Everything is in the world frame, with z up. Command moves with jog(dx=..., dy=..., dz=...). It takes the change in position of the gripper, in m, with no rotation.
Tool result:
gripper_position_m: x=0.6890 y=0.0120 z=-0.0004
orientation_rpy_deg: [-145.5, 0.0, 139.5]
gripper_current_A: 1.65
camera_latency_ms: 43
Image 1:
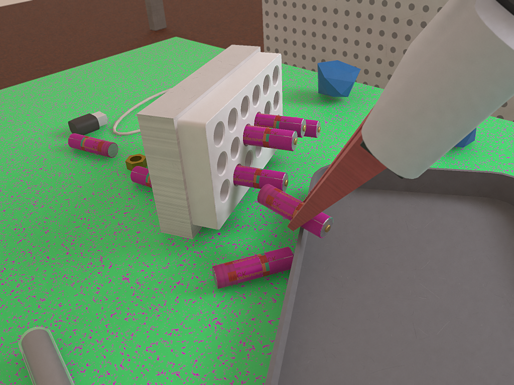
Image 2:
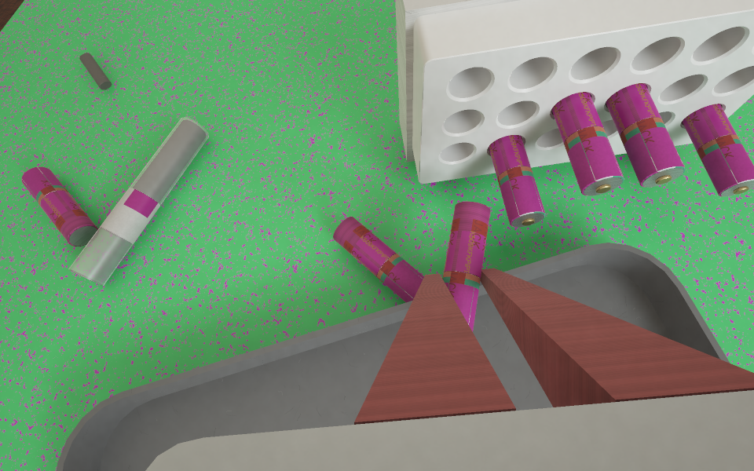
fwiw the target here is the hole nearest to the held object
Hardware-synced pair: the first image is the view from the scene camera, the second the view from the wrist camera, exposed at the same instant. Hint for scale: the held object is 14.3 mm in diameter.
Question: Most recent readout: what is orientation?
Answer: [-145.5, 0.0, 139.5]
